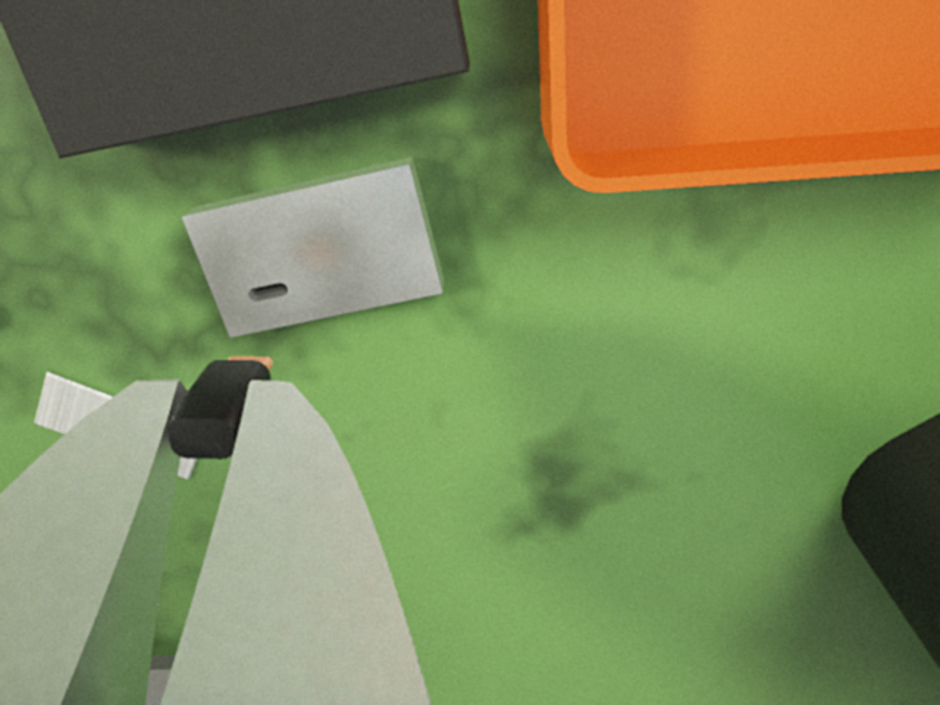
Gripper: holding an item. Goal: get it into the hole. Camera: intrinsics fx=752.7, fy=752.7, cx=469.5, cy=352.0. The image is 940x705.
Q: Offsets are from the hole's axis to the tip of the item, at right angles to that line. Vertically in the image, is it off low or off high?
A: Low

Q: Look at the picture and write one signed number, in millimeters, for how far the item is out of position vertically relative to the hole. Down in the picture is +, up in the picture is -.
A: +3 mm

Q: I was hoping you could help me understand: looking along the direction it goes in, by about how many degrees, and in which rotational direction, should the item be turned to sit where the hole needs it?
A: 13° counterclockwise

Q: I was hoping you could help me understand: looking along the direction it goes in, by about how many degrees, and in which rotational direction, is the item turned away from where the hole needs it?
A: 13° clockwise

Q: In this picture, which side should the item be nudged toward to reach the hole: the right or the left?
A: It should be nudged toward the left.

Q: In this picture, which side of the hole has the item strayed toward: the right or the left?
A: It has strayed toward the right.

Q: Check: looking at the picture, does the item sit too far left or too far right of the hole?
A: Too far right
